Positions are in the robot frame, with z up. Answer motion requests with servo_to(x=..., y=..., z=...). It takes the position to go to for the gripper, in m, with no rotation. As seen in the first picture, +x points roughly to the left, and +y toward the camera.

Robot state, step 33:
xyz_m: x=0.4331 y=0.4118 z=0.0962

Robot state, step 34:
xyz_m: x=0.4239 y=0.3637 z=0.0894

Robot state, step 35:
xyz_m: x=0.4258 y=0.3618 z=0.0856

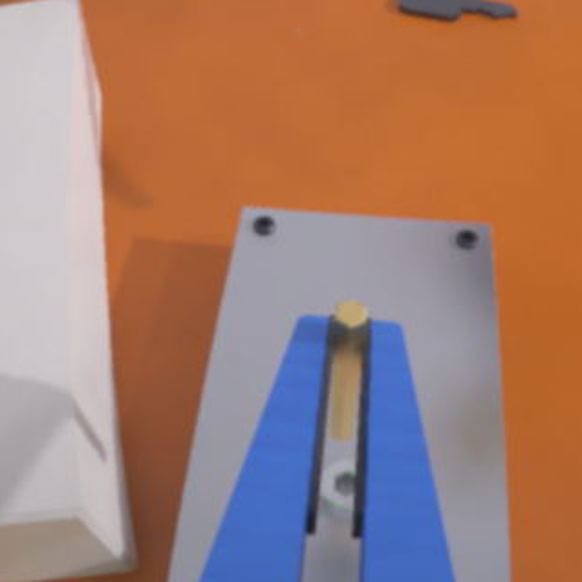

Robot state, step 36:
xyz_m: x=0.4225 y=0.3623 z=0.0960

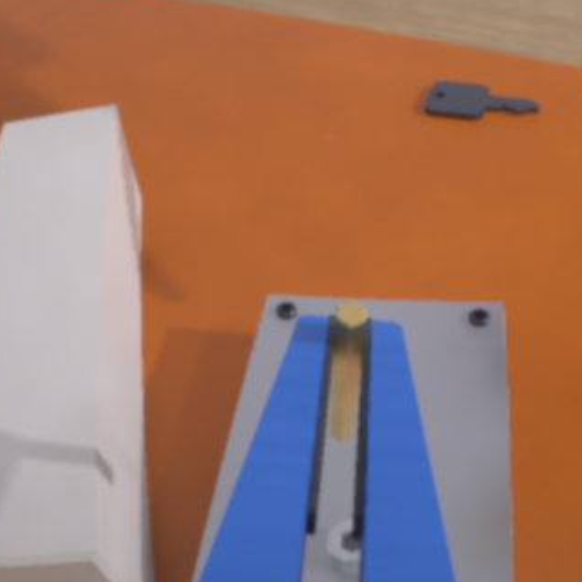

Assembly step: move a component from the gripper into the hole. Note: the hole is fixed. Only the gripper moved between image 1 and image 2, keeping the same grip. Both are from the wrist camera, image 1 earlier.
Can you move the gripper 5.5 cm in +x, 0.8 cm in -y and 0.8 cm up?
servo_to(x=0.4775, y=0.3543, z=0.1040)
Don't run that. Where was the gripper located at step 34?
x=0.4239 y=0.3637 z=0.0894
